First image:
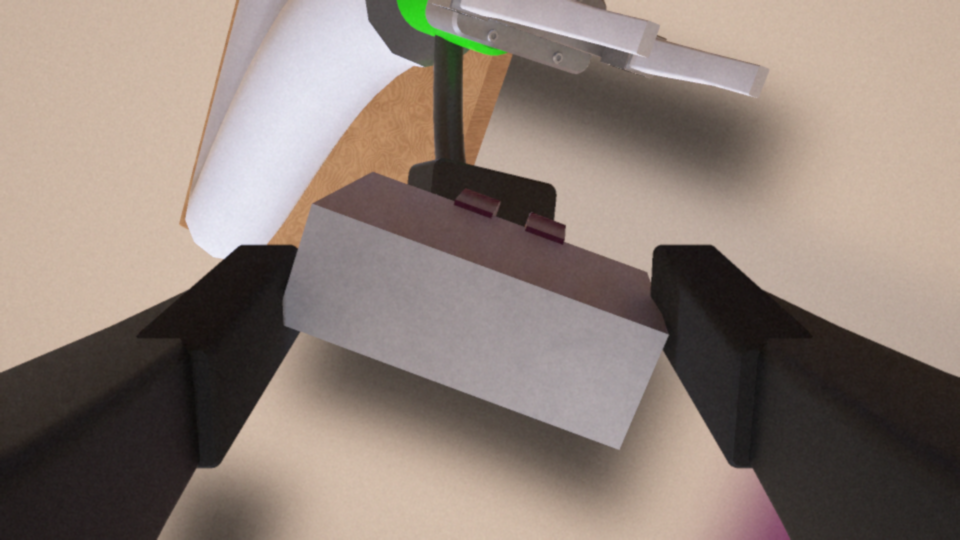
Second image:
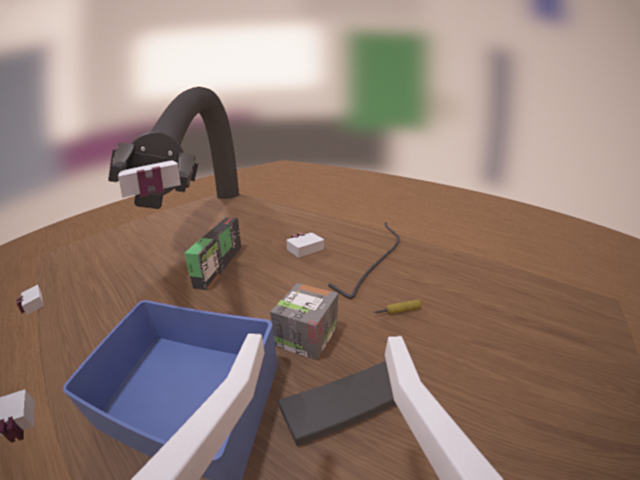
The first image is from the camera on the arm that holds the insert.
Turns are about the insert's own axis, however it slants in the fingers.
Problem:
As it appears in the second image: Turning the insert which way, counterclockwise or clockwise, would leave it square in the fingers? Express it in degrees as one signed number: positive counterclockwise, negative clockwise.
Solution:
-19
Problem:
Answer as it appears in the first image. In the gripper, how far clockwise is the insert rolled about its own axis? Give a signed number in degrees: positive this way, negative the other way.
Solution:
19
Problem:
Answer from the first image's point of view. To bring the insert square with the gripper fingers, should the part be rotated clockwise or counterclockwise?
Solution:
counterclockwise
